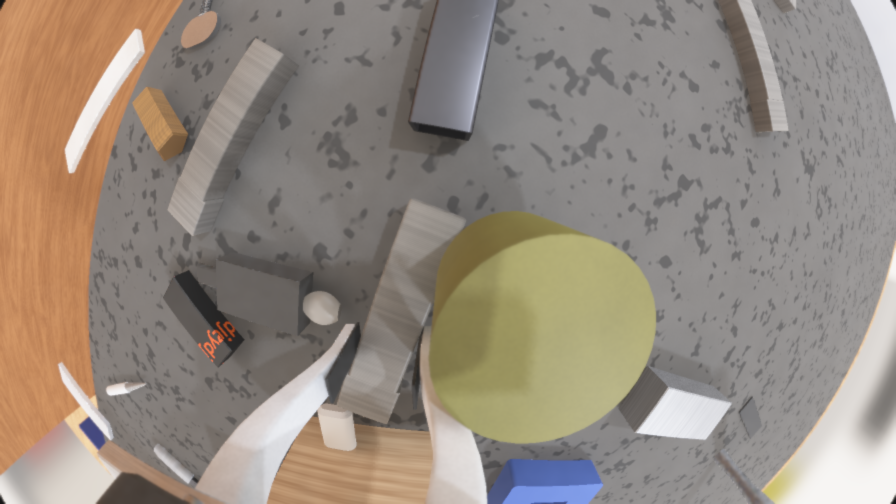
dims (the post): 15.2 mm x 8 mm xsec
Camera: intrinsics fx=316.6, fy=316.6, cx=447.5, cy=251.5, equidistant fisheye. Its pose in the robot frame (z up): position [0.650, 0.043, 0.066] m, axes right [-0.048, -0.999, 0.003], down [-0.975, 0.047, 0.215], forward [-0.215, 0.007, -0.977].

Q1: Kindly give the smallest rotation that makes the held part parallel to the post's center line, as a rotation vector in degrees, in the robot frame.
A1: [0, -3, 18]
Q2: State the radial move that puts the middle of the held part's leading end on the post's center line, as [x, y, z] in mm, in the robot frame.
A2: [1.5, 13.7, -0.9]
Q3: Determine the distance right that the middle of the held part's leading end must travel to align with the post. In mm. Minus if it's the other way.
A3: -13
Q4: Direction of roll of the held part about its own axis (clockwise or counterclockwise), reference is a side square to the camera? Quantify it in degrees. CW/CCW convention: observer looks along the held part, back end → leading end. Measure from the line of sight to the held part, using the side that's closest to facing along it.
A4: Clockwise, 0.1 deg
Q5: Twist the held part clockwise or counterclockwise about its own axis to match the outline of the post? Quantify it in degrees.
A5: 0.0 deg
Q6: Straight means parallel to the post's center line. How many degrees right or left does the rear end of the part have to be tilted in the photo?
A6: 17.8° left.
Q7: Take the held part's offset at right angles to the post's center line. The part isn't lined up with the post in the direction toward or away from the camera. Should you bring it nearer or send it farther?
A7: Farther
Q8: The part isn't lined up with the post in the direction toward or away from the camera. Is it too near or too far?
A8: Too near
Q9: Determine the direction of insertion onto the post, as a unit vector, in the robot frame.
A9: [-0.99, 0.11, 0.00]
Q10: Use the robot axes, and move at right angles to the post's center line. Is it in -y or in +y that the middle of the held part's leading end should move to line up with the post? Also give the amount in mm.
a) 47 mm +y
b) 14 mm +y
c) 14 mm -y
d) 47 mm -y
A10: b
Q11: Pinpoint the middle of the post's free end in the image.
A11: [334, 407]
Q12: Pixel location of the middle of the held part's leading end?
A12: [364, 405]
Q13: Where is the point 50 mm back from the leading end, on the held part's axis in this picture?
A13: [404, 296]
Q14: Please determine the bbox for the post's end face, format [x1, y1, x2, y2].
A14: [321, 403, 346, 411]
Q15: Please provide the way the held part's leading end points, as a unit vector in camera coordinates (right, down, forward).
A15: [-0.37, 0.92, 0.15]
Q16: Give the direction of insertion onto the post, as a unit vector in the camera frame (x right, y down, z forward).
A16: [-0.06, 0.97, 0.21]
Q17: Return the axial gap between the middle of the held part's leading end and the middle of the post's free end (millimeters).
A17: 5 mm
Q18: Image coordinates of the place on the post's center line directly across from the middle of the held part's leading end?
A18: [332, 399]
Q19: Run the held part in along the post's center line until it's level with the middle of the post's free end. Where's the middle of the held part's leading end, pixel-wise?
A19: [365, 414]
